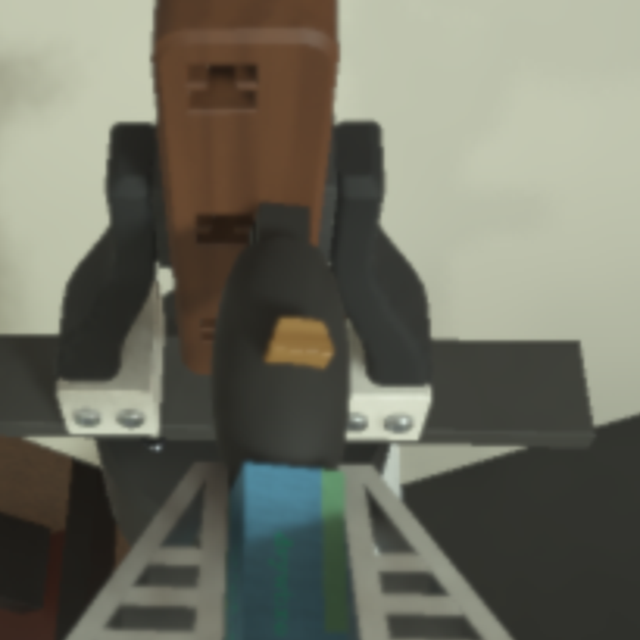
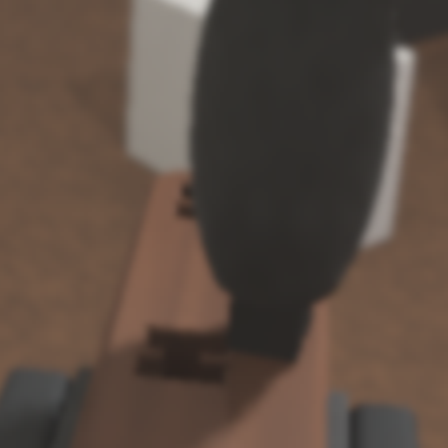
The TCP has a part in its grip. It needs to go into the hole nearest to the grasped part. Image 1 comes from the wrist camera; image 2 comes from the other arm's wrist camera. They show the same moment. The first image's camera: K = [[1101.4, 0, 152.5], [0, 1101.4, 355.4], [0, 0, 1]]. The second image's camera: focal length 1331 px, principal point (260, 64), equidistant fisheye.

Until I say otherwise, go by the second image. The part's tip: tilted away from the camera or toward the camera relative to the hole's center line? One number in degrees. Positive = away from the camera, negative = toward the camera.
0
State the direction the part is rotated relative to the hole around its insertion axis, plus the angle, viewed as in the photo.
clockwise, 10°
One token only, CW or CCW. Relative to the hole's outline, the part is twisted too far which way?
CW
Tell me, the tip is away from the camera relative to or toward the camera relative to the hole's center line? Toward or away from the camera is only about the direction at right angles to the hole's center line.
away
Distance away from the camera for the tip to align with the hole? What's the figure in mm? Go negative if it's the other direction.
-3
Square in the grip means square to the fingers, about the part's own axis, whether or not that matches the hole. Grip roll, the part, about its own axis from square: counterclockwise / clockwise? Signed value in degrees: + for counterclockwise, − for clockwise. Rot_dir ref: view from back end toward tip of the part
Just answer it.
-10
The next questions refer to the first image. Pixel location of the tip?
(280, 217)
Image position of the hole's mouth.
(224, 231)
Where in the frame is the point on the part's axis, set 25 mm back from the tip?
(280, 385)
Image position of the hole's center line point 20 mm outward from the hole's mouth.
(220, 360)
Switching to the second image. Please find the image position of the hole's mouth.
(184, 353)
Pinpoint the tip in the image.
(269, 338)
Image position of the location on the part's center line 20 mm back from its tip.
(288, 146)
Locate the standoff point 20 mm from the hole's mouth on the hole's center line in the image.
(196, 158)
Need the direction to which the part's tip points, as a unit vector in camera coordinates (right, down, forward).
[-0.08, 0.92, 0.38]
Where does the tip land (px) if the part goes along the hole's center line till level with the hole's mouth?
(269, 339)
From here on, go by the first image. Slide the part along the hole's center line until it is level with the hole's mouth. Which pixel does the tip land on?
(280, 216)
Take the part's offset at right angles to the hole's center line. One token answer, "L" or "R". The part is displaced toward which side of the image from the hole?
R
